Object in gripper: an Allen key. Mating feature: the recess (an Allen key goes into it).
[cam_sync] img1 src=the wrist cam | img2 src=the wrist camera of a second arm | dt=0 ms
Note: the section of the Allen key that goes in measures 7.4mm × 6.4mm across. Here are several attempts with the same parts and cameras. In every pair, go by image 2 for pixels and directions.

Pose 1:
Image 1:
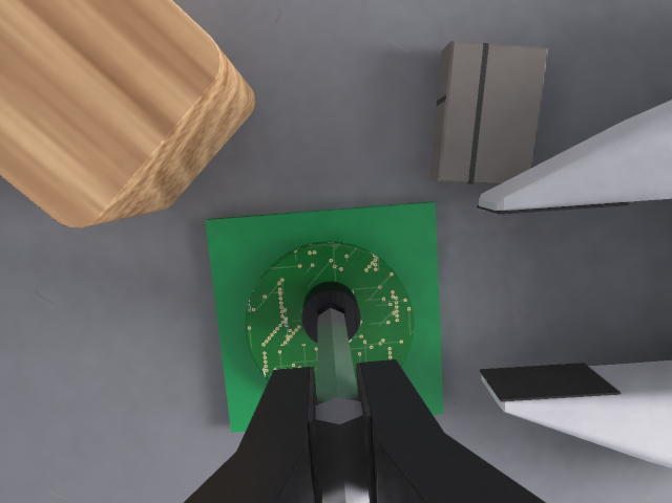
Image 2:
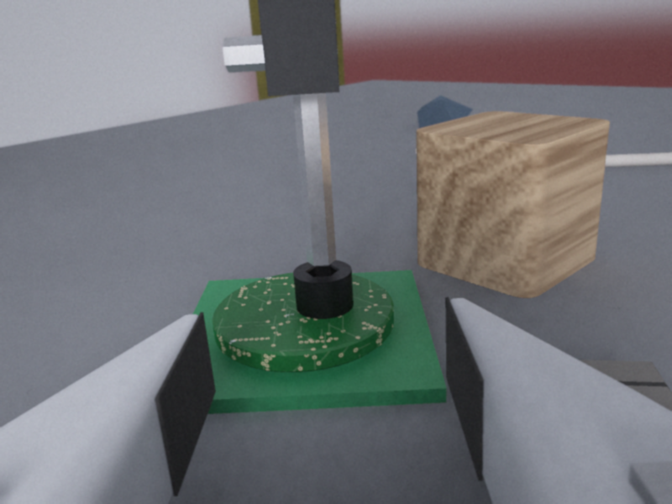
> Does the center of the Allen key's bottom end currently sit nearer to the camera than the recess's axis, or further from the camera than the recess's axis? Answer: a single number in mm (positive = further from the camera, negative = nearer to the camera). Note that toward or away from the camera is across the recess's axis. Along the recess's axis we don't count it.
0.0
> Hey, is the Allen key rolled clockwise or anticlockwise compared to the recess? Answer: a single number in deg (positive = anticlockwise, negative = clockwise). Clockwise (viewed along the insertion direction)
0
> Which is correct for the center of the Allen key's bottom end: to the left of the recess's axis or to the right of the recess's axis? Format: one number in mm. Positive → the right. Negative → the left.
0.0
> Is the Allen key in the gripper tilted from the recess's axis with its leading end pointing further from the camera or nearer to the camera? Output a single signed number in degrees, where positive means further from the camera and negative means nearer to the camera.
0
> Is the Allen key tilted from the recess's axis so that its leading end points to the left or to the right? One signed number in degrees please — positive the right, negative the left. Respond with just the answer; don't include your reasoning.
0

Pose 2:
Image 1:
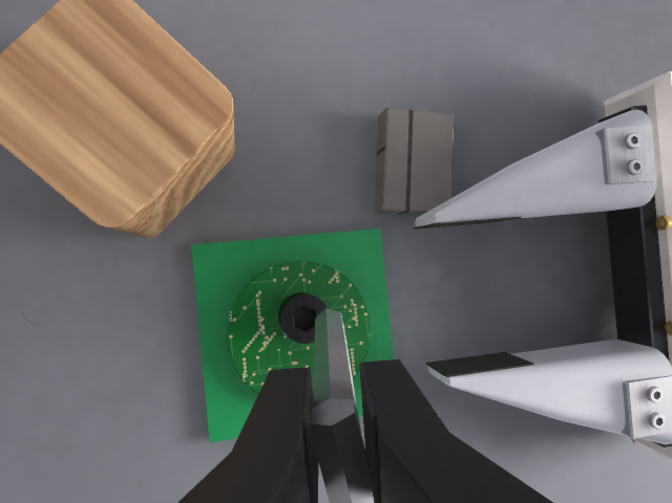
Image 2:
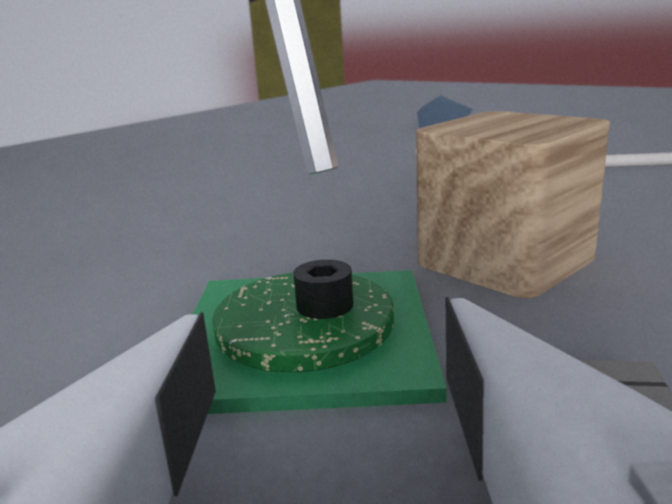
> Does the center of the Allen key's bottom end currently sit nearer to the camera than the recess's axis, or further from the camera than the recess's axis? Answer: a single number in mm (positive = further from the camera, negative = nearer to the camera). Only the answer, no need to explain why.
-2.6
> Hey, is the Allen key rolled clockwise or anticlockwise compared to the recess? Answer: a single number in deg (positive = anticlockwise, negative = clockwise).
9
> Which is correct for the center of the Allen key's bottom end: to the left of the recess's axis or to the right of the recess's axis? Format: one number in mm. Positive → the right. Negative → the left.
1.9
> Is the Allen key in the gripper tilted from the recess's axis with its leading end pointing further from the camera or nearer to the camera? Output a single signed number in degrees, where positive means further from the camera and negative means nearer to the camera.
-11
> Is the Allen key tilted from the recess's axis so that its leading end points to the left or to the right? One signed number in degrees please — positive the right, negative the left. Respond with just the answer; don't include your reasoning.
9

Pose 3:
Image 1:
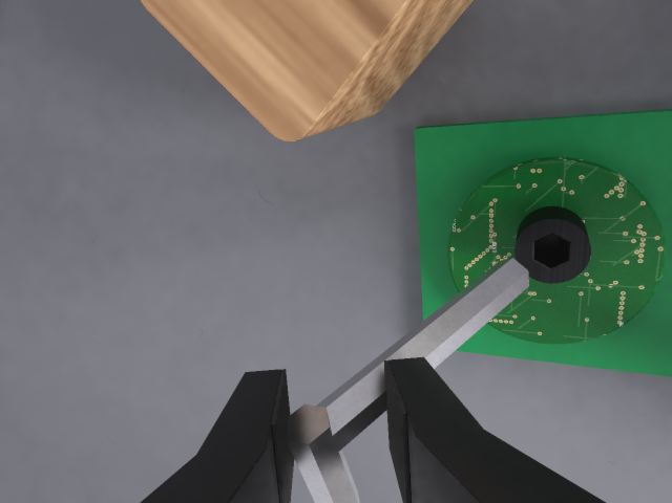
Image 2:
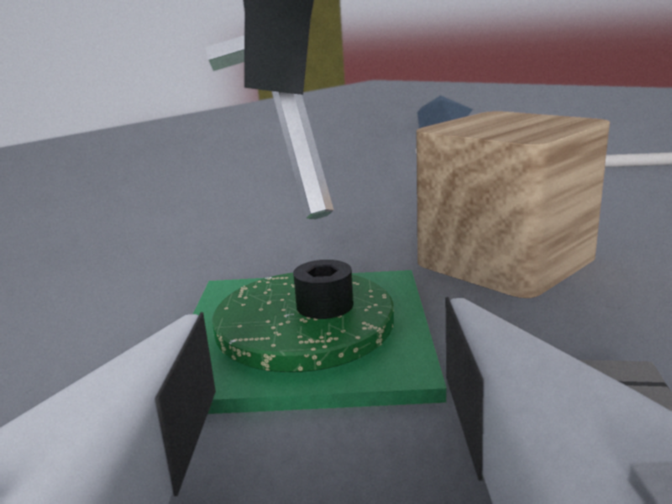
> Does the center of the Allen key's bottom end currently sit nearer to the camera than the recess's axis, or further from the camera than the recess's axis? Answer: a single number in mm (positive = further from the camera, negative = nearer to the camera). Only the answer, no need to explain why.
6.7
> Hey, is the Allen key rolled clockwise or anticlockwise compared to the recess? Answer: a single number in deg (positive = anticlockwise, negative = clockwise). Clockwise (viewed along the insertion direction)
0
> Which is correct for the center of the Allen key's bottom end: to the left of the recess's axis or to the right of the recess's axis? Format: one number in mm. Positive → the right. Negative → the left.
0.5
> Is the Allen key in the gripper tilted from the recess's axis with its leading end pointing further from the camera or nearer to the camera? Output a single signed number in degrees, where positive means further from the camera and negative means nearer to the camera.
-32
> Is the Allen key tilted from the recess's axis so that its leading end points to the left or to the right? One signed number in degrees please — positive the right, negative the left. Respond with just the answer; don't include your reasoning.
11

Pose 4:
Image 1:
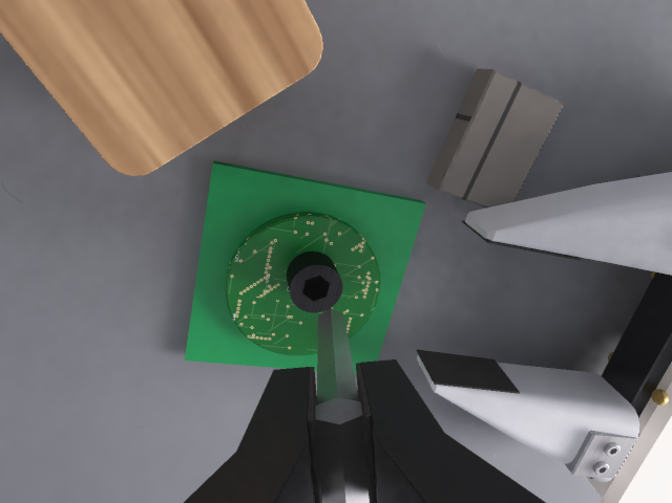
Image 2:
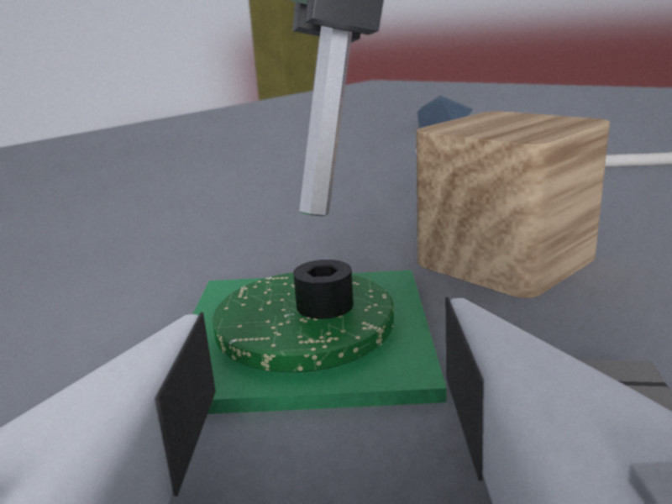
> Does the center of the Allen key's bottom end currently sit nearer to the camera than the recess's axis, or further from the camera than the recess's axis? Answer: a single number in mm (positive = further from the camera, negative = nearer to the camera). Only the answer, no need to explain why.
-1.6
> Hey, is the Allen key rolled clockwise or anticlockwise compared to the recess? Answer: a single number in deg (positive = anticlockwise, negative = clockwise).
16
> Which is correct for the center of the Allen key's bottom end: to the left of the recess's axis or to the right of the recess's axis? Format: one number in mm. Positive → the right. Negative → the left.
-1.0
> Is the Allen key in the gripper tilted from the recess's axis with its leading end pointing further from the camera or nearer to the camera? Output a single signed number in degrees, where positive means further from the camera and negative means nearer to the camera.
-11
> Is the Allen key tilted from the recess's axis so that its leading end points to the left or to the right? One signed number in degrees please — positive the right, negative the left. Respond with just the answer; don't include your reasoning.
-11
